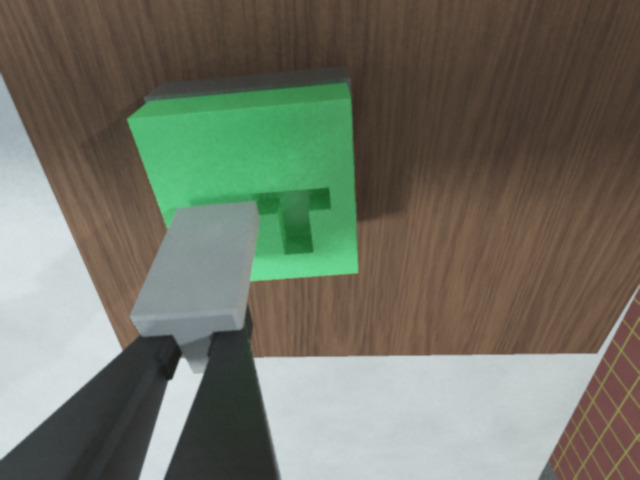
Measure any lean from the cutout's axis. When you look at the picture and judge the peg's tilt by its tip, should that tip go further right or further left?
The tip should go further right.

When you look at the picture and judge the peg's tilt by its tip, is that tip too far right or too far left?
The tip is too far left.

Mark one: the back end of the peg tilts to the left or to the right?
right

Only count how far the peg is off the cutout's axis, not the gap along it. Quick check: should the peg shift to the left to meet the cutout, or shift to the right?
It should shift to the right.

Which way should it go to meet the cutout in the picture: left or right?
Right

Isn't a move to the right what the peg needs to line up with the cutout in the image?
Yes

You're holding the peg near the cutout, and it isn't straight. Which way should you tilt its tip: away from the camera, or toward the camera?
away

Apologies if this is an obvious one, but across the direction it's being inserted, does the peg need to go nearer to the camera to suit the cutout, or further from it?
nearer
